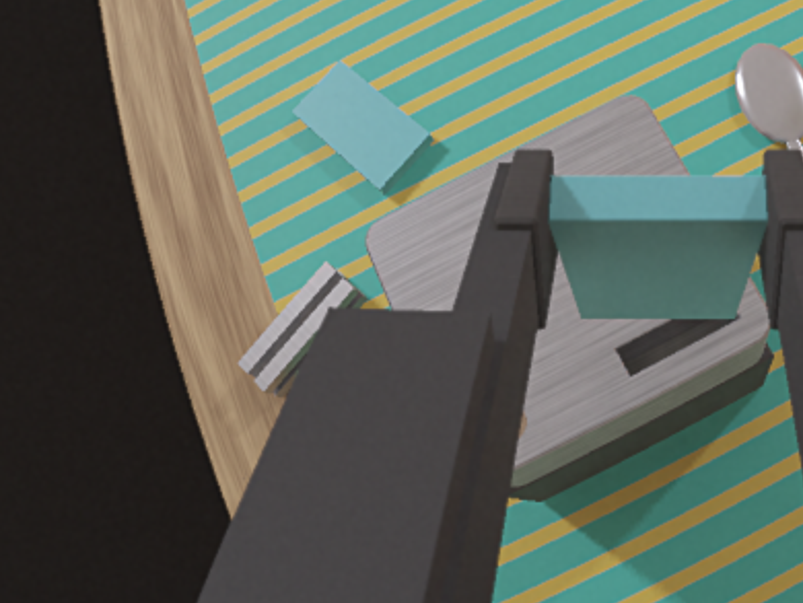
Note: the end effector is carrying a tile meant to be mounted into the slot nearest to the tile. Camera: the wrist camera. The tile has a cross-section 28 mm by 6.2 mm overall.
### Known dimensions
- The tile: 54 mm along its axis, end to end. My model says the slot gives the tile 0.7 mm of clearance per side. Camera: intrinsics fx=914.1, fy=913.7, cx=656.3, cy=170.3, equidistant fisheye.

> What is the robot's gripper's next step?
Tilt the tile's upper end 3 degrees left, pivoting on its lower end. Twist it 28 degrees counterclockwise, as seen from its upper end. Move the tile 2.1 mm right and 4.0 mm up in the image. Then slide it straight in.
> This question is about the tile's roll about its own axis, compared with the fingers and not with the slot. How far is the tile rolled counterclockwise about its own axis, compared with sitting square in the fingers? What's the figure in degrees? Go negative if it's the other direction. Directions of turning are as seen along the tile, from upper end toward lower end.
0
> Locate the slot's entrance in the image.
(678, 333)
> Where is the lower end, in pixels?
(658, 302)
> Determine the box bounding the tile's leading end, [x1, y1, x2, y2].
[581, 286, 734, 319]
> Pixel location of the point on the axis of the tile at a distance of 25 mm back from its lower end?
(658, 263)
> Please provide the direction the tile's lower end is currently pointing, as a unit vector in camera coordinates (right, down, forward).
[0.00, 0.39, 0.92]
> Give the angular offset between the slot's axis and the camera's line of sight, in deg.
12
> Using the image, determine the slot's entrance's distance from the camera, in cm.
21.5 cm
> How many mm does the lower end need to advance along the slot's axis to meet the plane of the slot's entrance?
Can't tell exactly from nearly end-on: about 35 to 57 mm. A side view would settle it.
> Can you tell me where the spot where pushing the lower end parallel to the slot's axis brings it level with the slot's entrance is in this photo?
(669, 350)
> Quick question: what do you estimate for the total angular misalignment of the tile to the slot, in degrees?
3
